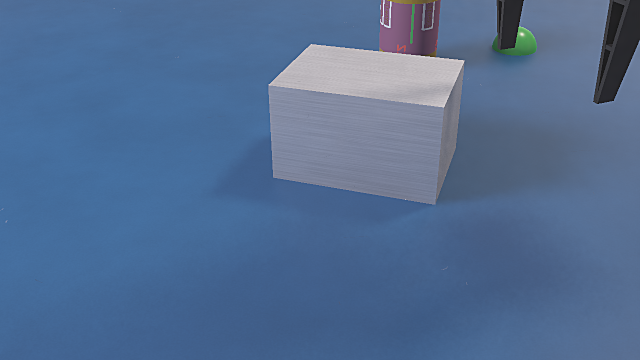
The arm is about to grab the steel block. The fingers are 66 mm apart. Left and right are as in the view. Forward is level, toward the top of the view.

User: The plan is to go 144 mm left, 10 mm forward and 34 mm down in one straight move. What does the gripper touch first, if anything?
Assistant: The steel block
